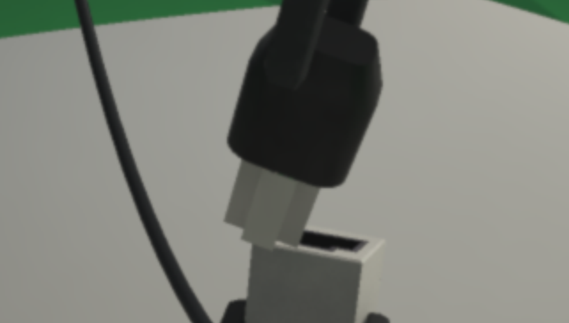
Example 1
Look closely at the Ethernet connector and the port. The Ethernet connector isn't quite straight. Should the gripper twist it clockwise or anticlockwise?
clockwise
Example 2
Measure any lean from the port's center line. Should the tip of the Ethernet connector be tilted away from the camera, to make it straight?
No
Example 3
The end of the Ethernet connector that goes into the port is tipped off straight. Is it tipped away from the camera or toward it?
away
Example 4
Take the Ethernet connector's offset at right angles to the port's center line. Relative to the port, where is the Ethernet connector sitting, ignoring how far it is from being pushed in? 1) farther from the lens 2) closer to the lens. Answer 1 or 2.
2
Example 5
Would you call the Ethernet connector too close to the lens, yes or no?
Yes
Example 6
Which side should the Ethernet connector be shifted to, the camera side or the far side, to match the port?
The far side, 12 mm.
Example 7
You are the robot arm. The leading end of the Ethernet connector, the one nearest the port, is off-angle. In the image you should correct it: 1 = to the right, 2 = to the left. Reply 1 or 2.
1
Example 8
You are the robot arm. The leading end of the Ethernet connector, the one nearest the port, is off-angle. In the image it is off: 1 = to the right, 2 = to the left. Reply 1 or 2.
2
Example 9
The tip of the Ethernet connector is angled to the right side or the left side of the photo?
It is angled to the left side.
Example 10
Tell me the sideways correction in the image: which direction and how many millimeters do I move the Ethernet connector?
Right, 9 mm
